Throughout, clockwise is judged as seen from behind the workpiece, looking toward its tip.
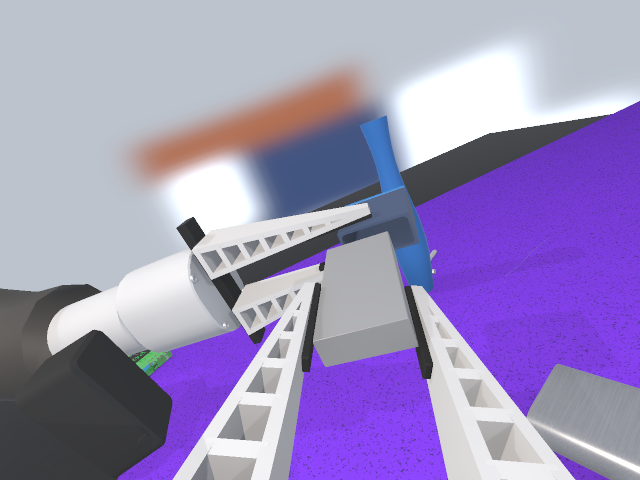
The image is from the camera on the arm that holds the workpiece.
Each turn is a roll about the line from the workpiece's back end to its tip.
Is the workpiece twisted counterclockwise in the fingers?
Yes

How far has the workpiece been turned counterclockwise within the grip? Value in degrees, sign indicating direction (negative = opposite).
20.6

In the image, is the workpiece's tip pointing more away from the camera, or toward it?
Away
